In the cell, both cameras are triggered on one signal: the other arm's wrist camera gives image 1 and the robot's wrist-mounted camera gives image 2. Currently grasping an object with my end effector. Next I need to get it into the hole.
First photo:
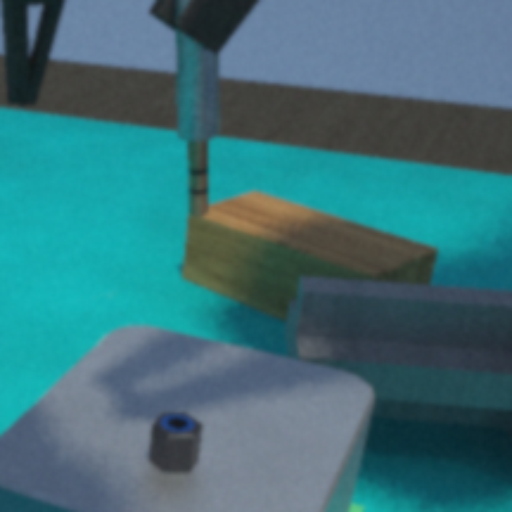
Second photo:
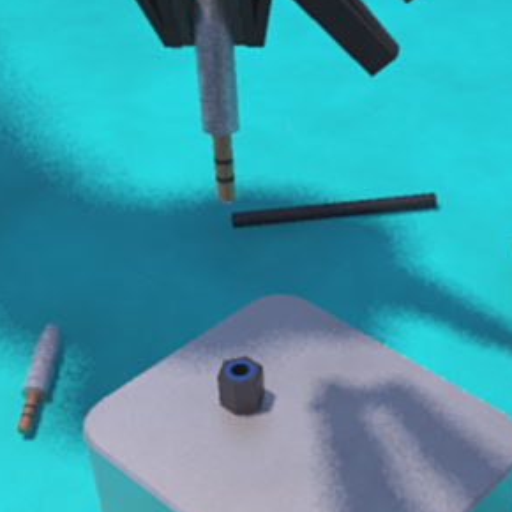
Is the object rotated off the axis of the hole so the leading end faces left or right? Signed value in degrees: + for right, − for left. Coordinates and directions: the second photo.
0.3

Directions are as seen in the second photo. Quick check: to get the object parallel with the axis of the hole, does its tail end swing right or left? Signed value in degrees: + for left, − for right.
-0.3

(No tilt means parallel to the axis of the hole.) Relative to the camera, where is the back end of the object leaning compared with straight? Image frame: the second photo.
Away from the camera

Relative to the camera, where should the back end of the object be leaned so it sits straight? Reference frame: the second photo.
Toward the camera

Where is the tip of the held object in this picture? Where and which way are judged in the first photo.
(198, 214)

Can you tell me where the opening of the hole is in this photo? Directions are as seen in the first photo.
(177, 423)

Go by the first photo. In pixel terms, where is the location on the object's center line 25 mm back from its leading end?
(197, 66)

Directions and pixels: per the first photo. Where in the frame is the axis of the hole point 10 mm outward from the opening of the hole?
(181, 379)

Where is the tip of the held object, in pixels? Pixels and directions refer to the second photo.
(226, 199)

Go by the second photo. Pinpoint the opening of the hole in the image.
(240, 370)

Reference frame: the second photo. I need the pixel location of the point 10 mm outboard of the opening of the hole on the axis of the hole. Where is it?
(237, 334)

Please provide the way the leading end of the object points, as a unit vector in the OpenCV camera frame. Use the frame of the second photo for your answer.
[0.01, 0.81, 0.58]

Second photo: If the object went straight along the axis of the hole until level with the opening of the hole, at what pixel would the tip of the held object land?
(239, 370)

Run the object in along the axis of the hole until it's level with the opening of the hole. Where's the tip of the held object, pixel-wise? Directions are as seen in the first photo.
(177, 423)

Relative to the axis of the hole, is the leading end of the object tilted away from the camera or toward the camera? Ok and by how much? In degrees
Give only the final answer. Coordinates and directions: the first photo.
away, 3.8 deg

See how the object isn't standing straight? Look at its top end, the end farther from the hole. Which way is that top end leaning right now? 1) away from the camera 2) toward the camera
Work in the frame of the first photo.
2
